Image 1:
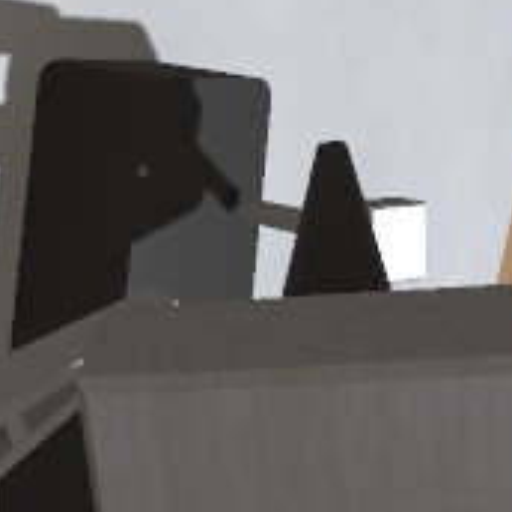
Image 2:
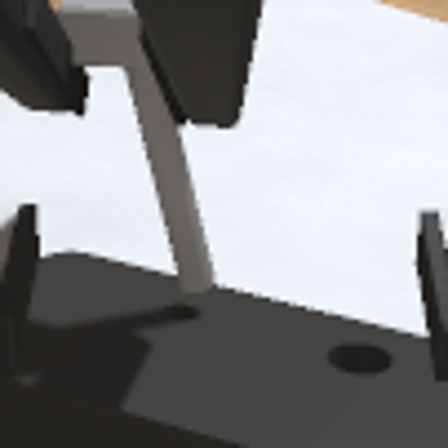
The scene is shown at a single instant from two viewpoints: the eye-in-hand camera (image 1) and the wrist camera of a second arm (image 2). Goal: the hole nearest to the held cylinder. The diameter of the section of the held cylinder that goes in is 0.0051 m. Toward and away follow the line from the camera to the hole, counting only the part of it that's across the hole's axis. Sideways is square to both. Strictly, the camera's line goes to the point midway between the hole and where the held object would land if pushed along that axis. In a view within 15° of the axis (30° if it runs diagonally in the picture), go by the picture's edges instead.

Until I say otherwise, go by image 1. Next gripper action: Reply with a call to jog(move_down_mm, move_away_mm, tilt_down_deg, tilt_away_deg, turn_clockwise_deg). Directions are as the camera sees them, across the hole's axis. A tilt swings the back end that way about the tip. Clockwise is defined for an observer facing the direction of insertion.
jog(-1.5, -2.0, 2, 17, 0)

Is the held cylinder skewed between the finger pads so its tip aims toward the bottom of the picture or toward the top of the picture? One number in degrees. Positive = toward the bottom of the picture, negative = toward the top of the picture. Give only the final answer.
11
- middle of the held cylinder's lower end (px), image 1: (250, 210)
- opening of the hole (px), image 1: (231, 197)
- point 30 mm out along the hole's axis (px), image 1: (341, 229)
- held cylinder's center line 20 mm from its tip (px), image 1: (305, 222)
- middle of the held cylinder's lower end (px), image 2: (198, 282)
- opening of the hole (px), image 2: (179, 312)
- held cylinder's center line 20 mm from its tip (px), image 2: (168, 166)
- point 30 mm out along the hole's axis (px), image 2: (186, 115)
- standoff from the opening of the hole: 4.7 mm
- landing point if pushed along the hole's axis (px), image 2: (196, 311)
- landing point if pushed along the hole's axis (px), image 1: (235, 205)

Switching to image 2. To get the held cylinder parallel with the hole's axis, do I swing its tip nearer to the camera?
yes
